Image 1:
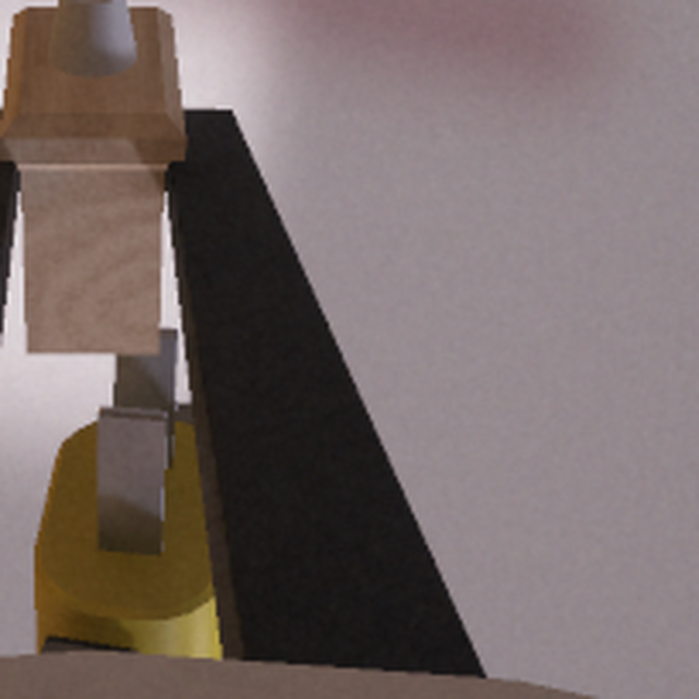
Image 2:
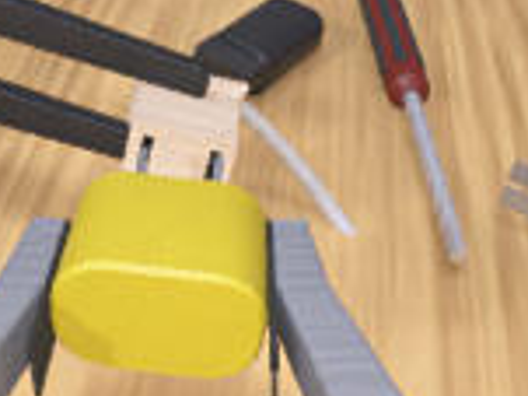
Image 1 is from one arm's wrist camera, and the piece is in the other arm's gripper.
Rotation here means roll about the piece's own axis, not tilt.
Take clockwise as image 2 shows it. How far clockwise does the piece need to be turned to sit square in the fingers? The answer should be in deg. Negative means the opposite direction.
-6

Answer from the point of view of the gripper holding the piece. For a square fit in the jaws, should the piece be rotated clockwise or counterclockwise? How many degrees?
Counterclockwise, 6 degrees

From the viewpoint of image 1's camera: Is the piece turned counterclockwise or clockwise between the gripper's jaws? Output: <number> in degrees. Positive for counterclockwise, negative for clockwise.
6
